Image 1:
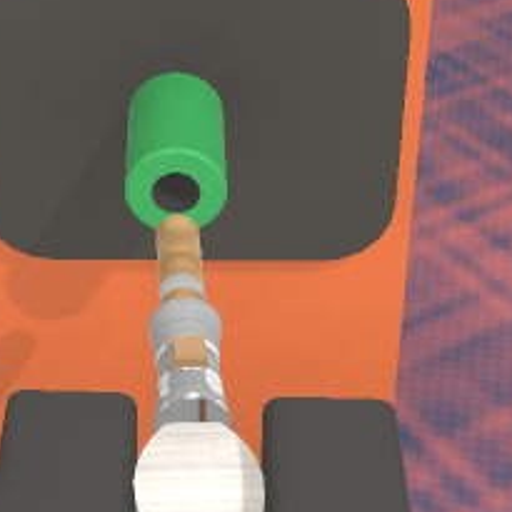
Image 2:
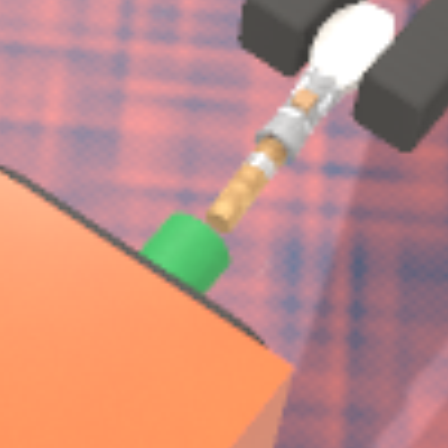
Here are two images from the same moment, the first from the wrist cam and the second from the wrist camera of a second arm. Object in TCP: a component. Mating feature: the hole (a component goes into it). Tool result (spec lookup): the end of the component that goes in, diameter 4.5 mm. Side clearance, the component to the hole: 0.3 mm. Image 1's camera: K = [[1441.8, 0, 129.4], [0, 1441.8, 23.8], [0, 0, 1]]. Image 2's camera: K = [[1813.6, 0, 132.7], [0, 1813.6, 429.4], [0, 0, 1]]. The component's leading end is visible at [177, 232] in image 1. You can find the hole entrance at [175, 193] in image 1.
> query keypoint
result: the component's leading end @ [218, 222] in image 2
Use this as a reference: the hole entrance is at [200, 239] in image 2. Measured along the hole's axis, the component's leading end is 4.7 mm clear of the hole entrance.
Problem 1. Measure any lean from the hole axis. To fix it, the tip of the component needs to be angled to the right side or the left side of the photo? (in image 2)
It needs to be angled to the left side.

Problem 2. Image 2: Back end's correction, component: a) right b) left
a
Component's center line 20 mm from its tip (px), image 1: [187, 362]
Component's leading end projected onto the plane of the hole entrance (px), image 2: [198, 245]

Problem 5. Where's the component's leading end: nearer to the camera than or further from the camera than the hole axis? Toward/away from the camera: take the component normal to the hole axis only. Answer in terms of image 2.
Further

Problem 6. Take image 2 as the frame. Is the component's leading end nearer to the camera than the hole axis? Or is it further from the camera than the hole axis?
Further
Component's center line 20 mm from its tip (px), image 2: [292, 125]
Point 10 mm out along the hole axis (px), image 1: [175, 250]
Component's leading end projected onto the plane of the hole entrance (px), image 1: [177, 205]
